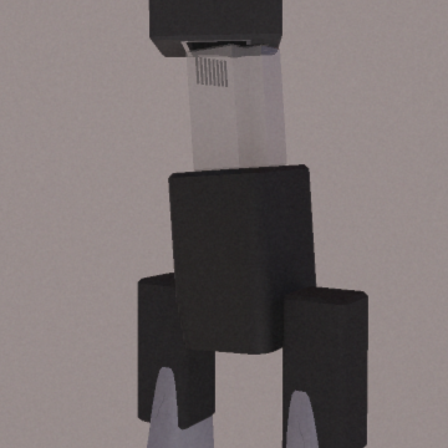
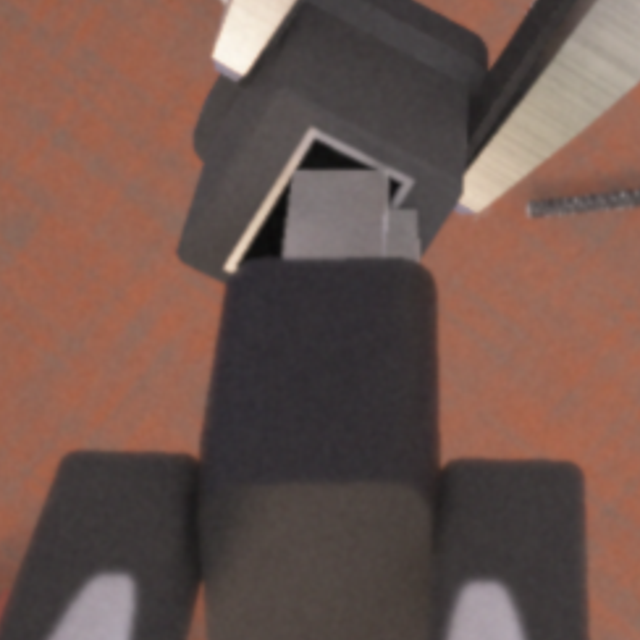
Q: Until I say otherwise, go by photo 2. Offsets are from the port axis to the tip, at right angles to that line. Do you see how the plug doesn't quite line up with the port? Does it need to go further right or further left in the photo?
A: It needs to go further left.
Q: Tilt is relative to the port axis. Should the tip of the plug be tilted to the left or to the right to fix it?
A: The tip should be tilted to the right.
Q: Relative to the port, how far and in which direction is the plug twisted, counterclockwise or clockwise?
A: It's twisted 30° counterclockwise.
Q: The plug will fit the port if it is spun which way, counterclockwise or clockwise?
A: clockwise
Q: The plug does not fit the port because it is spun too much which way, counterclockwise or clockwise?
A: counterclockwise
